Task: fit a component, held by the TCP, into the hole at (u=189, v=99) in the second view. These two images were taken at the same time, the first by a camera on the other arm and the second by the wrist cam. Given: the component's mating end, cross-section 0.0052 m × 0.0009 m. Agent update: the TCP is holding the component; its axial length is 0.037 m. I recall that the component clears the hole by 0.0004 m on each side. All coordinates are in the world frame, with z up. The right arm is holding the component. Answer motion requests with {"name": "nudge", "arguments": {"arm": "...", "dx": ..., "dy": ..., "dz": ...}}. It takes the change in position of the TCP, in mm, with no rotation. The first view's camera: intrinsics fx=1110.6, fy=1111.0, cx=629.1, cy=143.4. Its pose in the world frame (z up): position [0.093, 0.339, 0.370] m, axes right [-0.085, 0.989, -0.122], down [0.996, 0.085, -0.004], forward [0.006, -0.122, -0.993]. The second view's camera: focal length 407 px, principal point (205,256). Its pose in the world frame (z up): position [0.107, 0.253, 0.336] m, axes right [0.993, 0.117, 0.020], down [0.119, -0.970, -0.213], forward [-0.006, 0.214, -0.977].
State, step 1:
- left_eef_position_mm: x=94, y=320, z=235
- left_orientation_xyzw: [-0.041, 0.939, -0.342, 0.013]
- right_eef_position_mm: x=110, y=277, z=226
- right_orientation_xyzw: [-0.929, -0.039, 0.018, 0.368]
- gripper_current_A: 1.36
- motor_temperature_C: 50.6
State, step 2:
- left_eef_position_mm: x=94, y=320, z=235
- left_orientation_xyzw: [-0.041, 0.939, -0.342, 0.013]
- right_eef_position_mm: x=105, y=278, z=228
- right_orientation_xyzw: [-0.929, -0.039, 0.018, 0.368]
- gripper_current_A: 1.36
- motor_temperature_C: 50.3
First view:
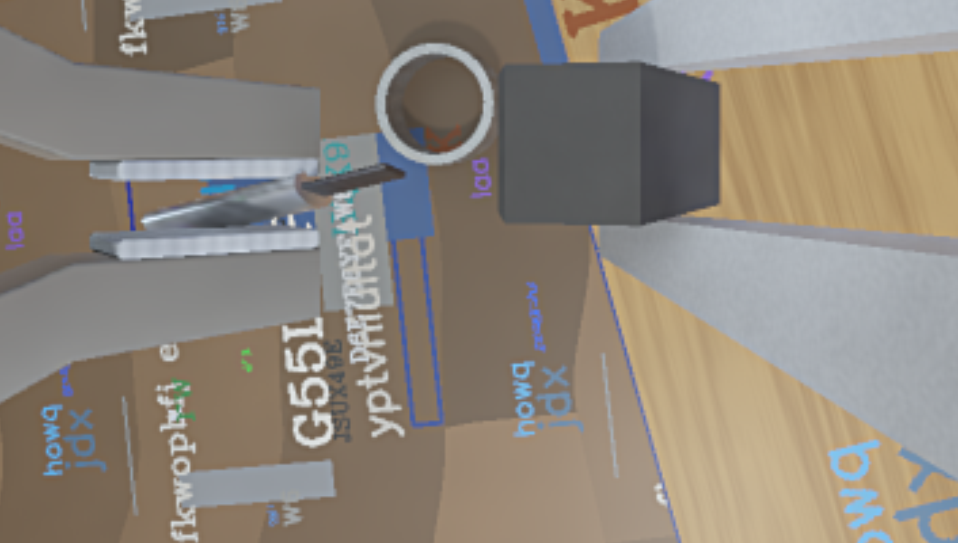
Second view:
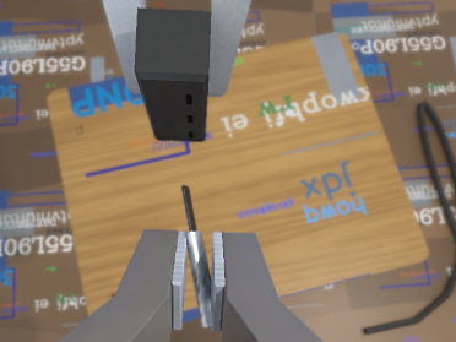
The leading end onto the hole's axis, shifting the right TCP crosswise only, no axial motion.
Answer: {"name": "nudge", "arguments": {"arm": "right", "dx": 1, "dy": -1, "dz": 6}}

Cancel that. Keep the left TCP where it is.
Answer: {"name": "nudge", "arguments": {"arm": "left", "dx": 0, "dy": 0, "dz": 0}}
